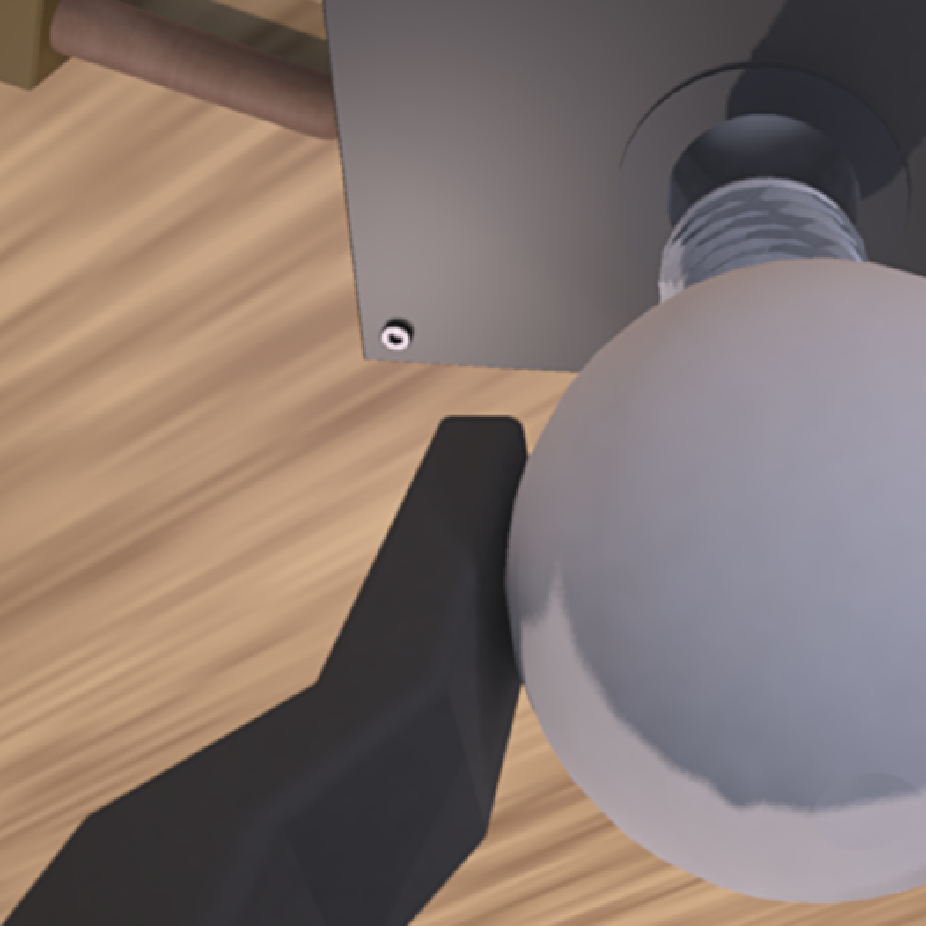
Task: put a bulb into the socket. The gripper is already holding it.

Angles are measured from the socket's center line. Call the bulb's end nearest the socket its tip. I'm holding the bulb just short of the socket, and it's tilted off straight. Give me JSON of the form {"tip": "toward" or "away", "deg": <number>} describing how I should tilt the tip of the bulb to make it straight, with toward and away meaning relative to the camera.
{"tip": "toward", "deg": 6}

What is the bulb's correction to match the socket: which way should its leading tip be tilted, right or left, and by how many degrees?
Right, 5 degrees
